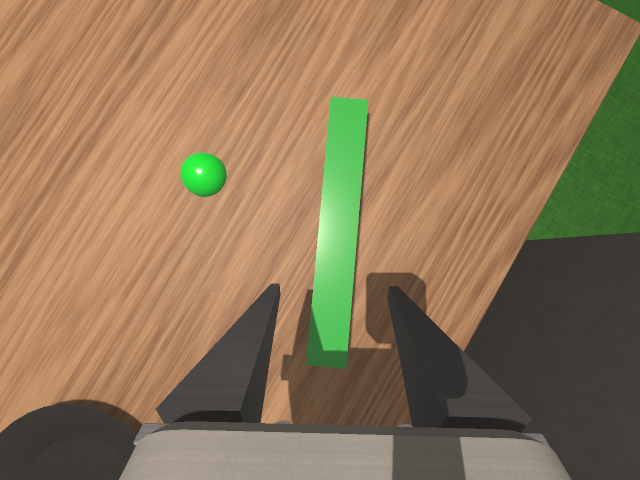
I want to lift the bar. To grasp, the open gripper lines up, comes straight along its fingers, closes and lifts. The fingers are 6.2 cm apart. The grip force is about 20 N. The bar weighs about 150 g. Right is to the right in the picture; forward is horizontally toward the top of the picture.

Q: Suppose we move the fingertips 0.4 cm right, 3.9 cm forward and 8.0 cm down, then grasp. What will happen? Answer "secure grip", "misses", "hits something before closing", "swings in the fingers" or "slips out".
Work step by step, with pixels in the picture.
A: Open fingertips: (298, 232) and (369, 233)
Their height above the table: 1.1 cm
Way in: clear.
The fingers overlap it by 1.8 cm from their tips.
Width at the pads: 3.3 cm
Once gripped, the pads press on it head-on.
Weight: about 150 g
Center of mass: (337, 230)
The pads can hold that.
Answer: secure grip
